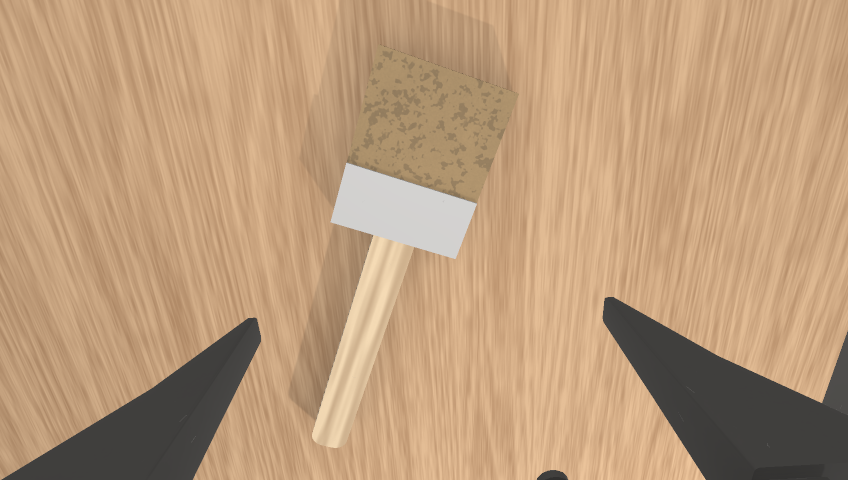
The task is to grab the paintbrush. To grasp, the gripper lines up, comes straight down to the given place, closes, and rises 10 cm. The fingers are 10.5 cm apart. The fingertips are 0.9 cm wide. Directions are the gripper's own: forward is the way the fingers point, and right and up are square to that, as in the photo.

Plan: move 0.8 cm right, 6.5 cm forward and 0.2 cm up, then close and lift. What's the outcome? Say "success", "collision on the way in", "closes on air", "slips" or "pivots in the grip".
success

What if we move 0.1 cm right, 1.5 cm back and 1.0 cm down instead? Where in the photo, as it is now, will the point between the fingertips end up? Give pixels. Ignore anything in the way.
(437, 375)

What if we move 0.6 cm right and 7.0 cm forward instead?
(438, 233)

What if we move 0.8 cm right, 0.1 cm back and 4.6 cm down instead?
(460, 434)

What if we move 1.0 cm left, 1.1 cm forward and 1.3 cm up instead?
(395, 264)

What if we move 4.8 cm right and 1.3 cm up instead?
(591, 271)

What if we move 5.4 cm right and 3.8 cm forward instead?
(569, 256)

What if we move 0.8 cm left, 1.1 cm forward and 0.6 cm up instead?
(404, 284)

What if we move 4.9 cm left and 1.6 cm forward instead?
(283, 301)
